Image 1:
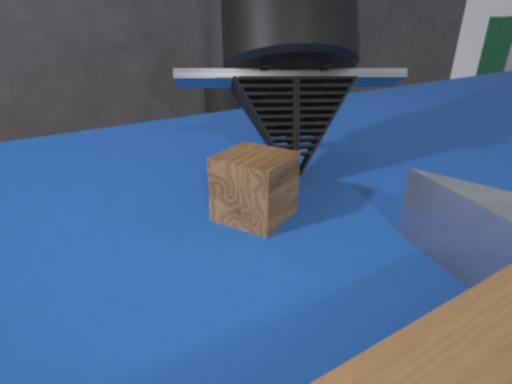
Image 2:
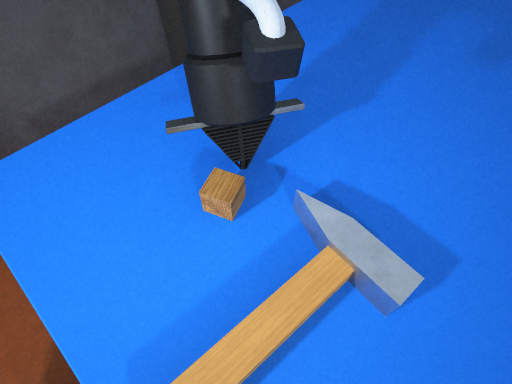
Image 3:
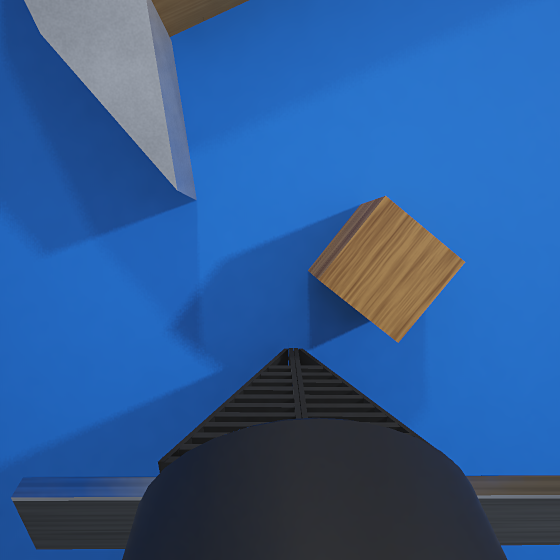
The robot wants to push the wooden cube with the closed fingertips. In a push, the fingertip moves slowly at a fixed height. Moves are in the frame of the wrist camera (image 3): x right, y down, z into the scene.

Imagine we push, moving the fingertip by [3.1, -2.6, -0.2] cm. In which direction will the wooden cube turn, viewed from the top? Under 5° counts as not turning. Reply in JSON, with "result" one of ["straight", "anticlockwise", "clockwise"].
{"result": "anticlockwise"}

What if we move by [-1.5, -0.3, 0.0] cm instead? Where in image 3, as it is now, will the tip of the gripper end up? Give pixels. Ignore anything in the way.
[253, 351]

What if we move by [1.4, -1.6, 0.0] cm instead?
[329, 318]

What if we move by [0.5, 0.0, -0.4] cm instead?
[306, 362]

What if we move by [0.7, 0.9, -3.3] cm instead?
[320, 415]
